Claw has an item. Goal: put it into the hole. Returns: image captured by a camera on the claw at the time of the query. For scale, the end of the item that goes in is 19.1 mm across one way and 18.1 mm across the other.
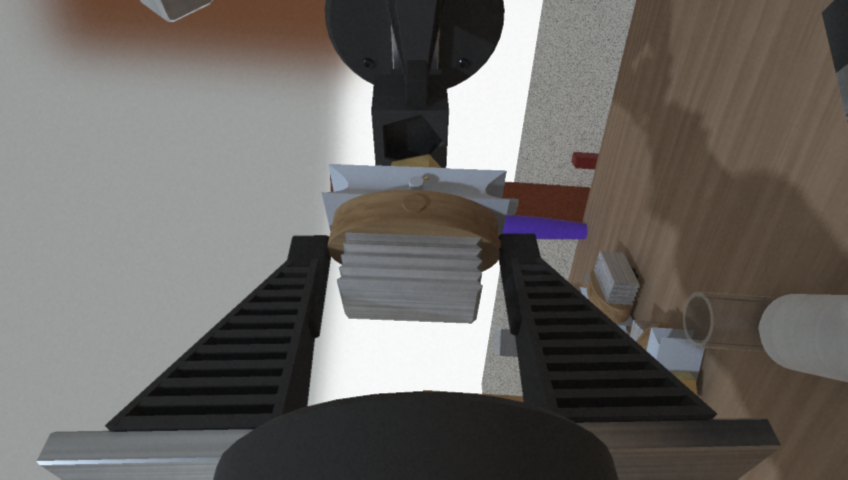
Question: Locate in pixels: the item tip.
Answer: (418, 175)

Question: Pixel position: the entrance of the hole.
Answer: (410, 142)

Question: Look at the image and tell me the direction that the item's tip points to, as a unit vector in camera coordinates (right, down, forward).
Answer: [0.04, -0.79, 0.61]

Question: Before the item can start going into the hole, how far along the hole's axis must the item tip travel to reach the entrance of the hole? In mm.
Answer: 17.6 mm

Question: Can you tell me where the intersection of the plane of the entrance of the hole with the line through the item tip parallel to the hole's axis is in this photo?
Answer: (418, 142)

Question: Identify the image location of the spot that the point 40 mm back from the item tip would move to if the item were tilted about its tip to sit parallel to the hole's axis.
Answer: (420, 276)

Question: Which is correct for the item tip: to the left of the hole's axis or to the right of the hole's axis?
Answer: right

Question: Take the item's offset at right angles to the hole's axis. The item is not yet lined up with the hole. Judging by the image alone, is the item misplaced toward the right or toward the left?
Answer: Toward the right

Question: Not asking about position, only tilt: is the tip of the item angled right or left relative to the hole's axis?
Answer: right

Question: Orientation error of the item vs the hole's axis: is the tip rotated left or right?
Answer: right

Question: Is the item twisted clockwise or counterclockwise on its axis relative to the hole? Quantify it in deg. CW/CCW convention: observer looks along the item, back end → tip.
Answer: 0.0°

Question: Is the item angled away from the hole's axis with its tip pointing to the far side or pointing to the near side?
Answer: near side
